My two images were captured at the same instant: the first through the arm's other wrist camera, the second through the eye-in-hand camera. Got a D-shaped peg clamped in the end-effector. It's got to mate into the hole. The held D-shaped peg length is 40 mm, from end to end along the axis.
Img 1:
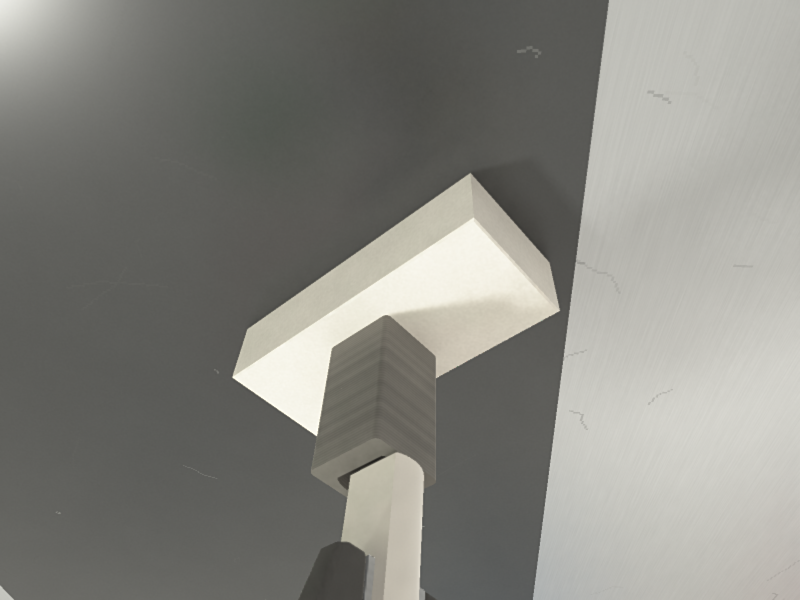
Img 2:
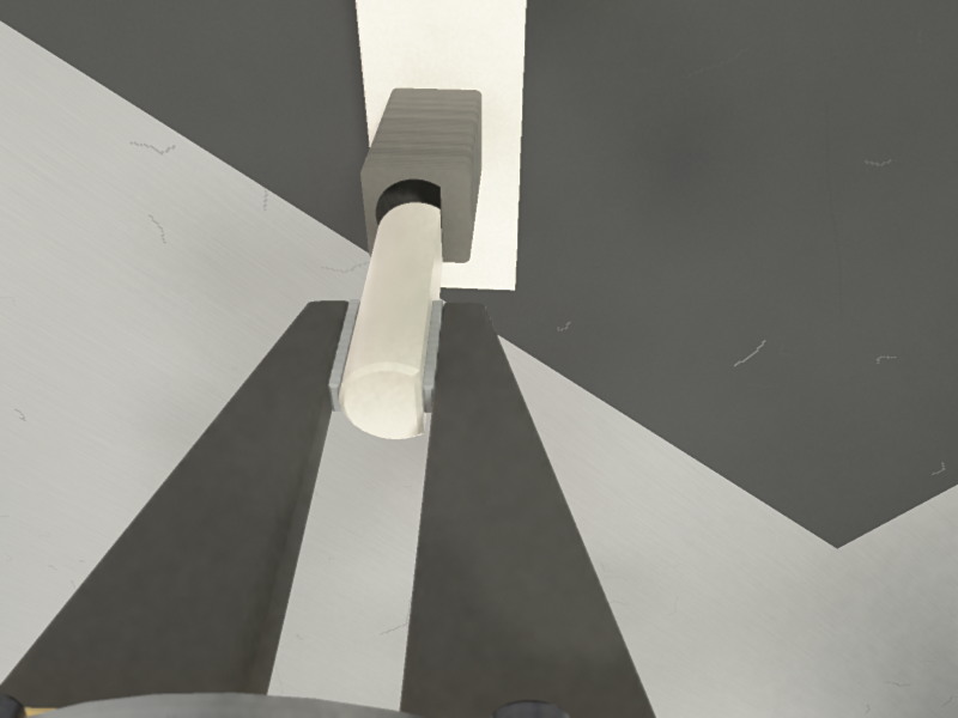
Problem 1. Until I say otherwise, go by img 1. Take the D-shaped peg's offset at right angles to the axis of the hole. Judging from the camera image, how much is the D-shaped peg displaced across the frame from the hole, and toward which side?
2 mm toward the right

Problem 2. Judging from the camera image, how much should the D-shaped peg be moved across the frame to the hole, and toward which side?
2 mm toward the left

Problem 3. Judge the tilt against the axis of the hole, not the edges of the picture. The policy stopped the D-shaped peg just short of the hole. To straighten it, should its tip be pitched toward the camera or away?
Its tip should be pitched toward the camera.

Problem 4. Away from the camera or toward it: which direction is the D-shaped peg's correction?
Away from the camera.
